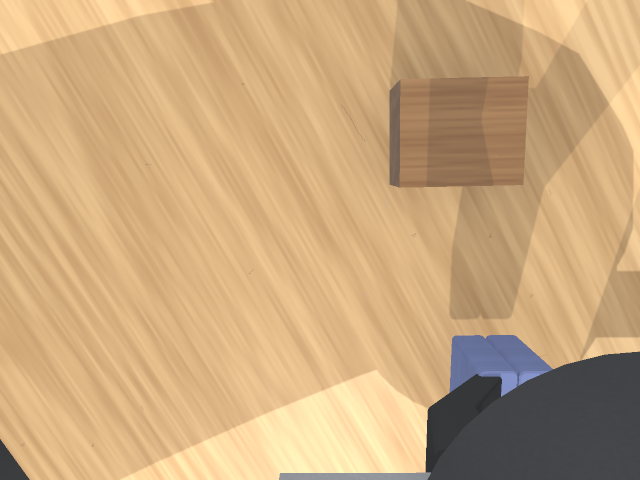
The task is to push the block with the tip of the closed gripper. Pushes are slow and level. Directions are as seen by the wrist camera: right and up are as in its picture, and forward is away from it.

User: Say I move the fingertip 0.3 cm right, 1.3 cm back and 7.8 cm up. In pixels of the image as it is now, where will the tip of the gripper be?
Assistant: (508, 119)

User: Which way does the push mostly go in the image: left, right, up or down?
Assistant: up

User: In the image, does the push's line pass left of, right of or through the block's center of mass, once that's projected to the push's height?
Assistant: Right of it

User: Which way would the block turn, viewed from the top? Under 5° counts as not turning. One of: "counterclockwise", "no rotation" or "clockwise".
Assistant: counterclockwise
